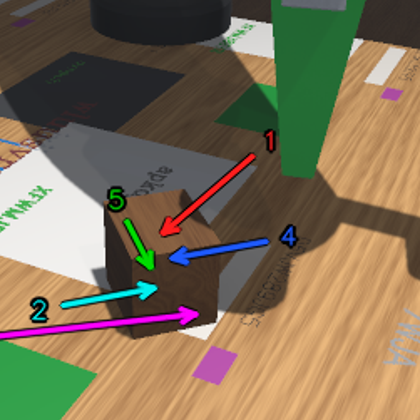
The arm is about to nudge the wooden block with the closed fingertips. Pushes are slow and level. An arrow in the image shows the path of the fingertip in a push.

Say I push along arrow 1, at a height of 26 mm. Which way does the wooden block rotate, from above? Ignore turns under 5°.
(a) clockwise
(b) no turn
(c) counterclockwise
c
